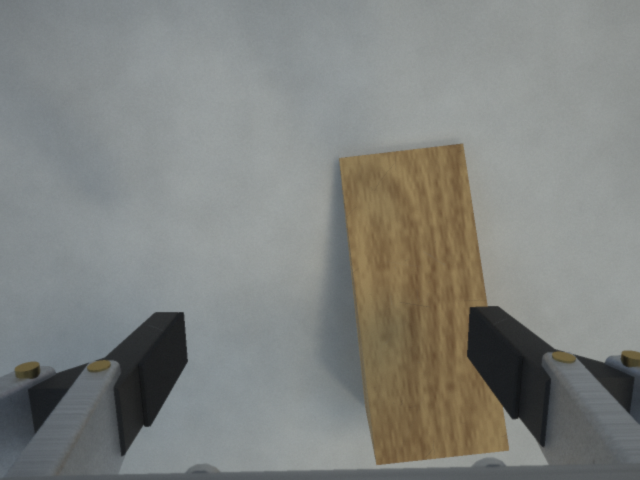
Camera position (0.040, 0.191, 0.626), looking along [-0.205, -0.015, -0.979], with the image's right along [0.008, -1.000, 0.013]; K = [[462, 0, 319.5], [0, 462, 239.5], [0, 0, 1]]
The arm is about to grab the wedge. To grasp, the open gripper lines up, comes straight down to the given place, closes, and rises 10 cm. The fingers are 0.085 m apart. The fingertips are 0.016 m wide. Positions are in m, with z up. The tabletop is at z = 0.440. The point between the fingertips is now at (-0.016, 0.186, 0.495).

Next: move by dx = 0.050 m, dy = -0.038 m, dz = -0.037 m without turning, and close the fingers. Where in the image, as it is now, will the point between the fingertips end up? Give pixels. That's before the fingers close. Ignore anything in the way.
(431, 162)

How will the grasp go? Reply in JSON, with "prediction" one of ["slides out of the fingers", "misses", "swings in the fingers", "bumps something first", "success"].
{"prediction": "misses"}

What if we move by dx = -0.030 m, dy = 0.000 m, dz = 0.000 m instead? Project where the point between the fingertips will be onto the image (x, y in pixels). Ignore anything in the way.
(326, 423)

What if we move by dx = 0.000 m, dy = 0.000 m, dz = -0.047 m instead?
(324, 287)
